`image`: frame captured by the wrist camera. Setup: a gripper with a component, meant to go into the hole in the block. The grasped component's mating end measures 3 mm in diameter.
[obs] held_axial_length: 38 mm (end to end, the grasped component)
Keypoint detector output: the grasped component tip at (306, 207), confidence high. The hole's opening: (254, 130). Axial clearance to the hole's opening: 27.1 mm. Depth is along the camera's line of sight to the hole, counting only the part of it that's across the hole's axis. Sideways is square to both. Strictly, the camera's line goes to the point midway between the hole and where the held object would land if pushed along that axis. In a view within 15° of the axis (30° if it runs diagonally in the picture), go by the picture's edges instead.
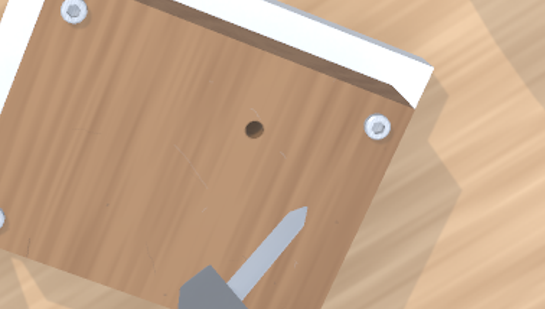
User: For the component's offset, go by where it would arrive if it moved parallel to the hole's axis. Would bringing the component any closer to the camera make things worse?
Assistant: No
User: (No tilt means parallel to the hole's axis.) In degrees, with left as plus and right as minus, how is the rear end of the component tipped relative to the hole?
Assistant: +32°
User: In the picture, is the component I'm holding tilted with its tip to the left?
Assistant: No
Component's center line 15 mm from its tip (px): (267, 252)
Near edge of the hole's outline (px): (251, 122)
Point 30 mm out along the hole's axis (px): (281, 196)
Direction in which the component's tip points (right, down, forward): [0.51, -0.26, 0.82]
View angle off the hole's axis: 21°
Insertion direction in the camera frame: [-0.03, -0.20, 0.98]
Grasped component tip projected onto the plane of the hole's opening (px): (278, 146)
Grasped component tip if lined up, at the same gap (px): (278, 188)
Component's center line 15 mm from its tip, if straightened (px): (326, 251)
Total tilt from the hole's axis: 33°
